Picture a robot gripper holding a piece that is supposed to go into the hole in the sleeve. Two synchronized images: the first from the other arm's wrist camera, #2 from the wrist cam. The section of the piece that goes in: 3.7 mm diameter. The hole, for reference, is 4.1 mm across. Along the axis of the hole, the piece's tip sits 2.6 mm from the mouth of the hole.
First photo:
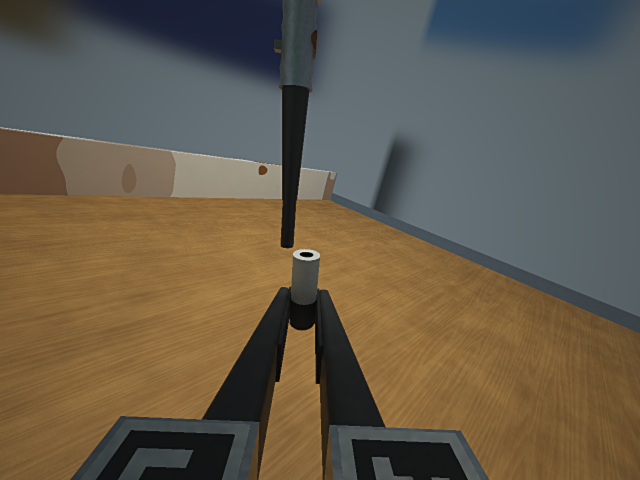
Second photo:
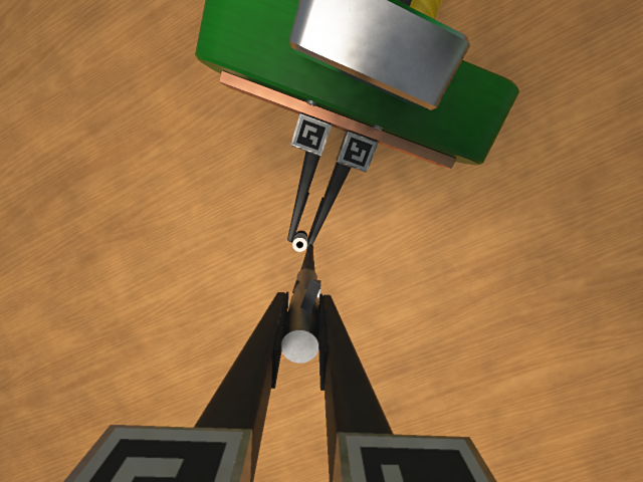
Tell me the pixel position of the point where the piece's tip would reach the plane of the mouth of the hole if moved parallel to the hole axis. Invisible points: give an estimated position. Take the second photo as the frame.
x=310, y=246
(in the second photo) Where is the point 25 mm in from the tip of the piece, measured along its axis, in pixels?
x=308, y=263
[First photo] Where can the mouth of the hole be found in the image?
x=306, y=254
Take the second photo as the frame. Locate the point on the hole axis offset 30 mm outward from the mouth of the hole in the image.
x=296, y=260
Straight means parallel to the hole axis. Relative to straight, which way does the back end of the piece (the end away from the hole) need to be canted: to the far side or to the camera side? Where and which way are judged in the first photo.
Camera side
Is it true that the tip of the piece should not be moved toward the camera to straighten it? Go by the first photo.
Yes
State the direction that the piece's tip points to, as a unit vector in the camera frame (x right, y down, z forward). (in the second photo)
[-0.01, -0.24, 0.97]
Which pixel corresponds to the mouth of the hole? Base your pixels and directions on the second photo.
x=299, y=244
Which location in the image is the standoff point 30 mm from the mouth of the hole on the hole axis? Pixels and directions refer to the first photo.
x=314, y=147
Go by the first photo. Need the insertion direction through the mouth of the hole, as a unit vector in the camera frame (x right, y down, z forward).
[-0.08, 0.95, 0.31]
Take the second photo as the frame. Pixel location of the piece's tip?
x=310, y=247
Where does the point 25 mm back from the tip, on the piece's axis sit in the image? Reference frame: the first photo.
x=292, y=155
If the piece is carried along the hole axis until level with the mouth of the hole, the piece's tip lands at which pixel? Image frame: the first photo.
x=286, y=254
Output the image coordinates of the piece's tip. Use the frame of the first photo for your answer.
x=286, y=246
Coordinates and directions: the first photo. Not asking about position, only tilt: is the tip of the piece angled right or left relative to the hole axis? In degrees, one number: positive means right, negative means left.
0
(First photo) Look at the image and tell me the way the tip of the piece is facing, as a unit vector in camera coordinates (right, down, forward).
[-0.08, 0.97, 0.24]
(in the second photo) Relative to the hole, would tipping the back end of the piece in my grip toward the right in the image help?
Yes
